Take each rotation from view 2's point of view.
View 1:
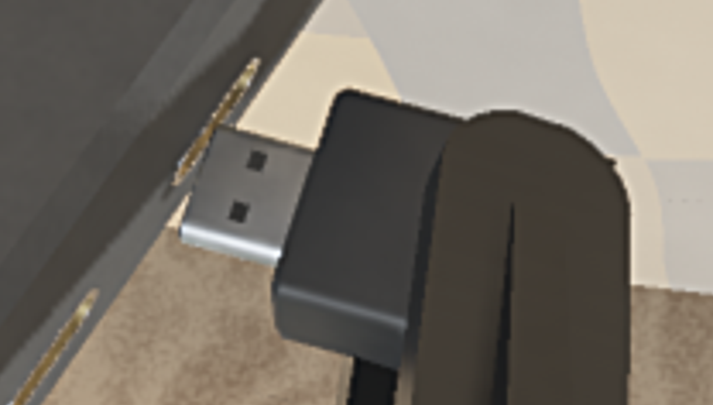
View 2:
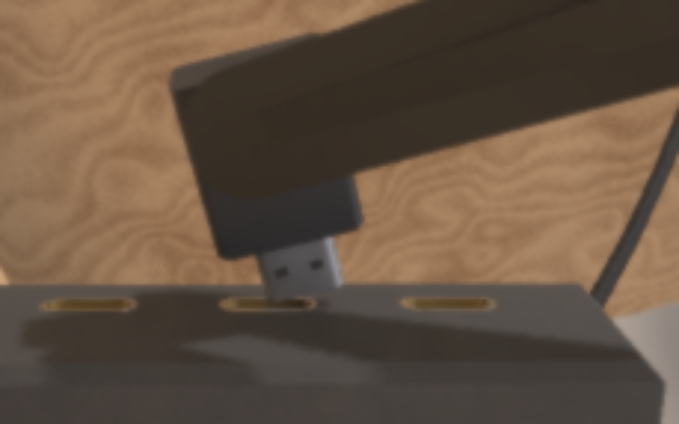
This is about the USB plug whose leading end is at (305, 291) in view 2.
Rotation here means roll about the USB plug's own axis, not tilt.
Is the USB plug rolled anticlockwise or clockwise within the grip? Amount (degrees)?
Anticlockwise, 22°
